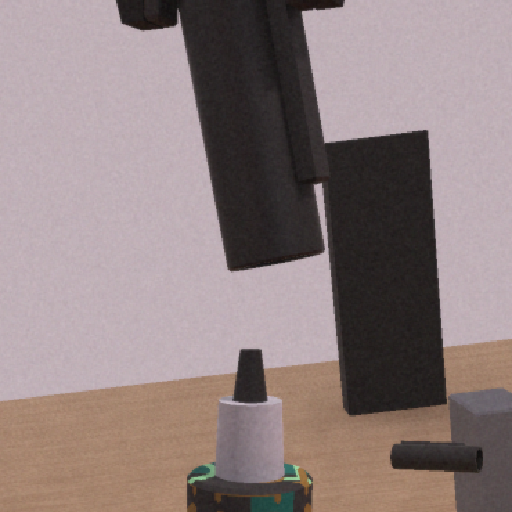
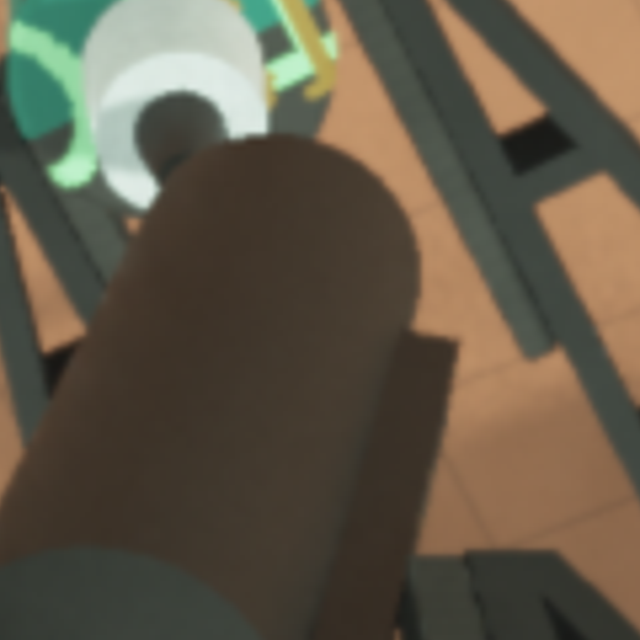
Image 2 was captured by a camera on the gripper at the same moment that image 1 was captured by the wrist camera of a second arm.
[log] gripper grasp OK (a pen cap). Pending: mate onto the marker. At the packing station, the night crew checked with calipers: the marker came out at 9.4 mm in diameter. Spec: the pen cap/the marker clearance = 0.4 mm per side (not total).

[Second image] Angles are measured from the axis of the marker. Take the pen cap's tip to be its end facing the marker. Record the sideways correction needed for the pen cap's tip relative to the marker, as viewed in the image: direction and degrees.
Left, 12°
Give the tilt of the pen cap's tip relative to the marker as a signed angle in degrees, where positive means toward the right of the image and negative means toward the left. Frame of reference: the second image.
+12°
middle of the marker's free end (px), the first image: (250, 349)
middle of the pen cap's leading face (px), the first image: (276, 262)
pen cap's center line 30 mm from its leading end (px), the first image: (232, 23)
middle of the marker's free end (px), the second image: (187, 180)
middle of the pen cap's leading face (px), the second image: (279, 265)
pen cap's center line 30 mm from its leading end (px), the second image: (163, 566)
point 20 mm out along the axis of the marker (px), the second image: (209, 340)
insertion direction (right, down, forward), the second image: [0.02, -0.28, 0.96]
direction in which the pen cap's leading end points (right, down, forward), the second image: [0.23, -0.29, 0.93]
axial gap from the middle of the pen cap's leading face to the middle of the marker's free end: 11.5 mm
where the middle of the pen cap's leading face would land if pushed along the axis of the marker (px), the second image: (261, 179)
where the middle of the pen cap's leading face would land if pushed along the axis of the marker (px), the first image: (275, 351)
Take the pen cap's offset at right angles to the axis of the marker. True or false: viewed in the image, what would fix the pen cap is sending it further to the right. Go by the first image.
False
